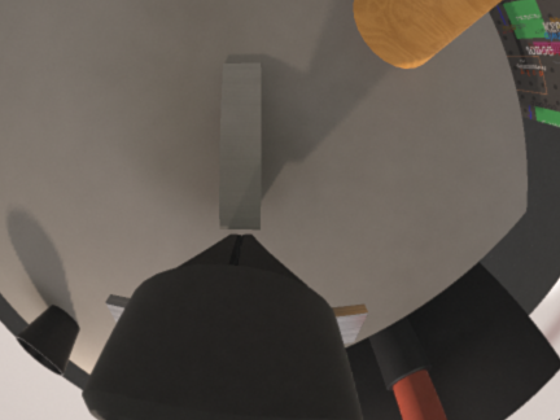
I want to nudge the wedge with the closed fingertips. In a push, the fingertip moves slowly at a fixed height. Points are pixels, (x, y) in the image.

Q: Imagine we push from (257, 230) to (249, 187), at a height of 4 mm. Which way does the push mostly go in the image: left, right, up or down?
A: up

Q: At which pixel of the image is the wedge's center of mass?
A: (241, 160)

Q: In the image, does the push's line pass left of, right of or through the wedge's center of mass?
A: Through it

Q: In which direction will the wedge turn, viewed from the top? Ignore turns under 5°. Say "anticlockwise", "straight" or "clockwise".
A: straight
